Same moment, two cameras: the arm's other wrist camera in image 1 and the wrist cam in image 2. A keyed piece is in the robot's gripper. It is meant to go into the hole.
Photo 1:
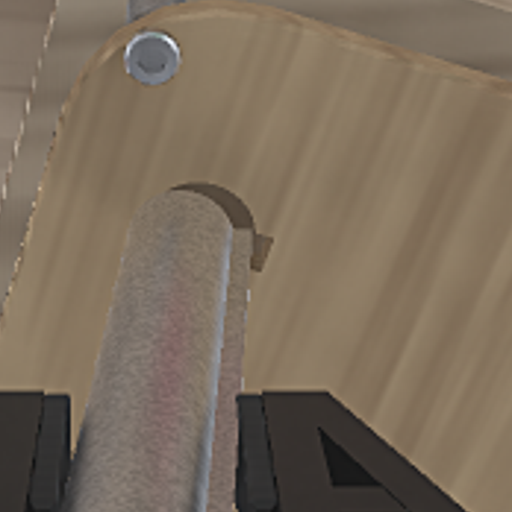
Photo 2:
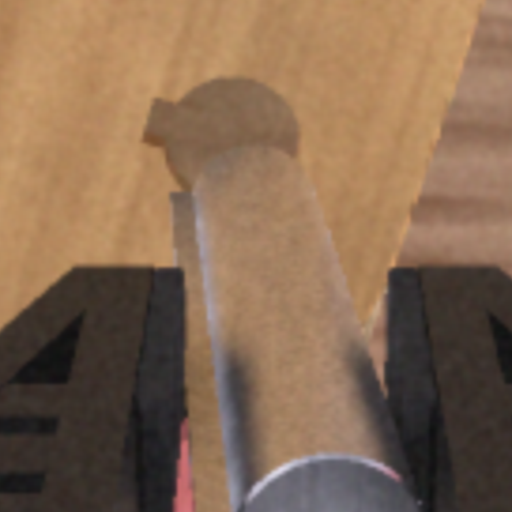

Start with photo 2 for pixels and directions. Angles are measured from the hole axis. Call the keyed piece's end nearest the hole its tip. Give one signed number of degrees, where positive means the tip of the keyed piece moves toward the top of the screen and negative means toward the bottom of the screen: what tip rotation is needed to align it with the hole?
-2

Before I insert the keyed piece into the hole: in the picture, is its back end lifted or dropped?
Dropped

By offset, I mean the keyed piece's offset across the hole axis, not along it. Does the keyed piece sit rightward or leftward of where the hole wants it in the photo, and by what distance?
Rightward, 1 mm

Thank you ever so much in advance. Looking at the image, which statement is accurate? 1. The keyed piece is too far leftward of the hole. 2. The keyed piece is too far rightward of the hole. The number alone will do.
2

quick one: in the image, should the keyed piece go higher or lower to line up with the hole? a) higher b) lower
a

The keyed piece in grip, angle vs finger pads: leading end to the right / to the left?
Left

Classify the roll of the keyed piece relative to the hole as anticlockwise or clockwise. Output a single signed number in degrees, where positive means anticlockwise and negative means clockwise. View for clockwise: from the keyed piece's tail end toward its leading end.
17

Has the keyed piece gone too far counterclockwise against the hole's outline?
Yes

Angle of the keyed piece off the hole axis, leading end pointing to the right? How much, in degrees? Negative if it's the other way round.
-3

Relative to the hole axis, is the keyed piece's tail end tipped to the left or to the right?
Right
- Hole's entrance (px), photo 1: (197,235)
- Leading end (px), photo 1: (180,238)
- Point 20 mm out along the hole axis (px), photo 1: (197,356)
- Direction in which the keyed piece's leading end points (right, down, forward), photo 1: [0.08, -0.50, 0.86]
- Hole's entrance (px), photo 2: (232,144)
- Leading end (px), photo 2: (253,205)
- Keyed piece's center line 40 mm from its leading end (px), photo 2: (310,460)
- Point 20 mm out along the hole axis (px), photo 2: (231,224)
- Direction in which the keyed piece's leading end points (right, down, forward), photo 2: [-0.08, -0.33, 0.94]
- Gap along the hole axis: 0.006 m
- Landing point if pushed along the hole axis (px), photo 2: (252,181)
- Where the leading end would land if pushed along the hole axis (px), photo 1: (181,206)
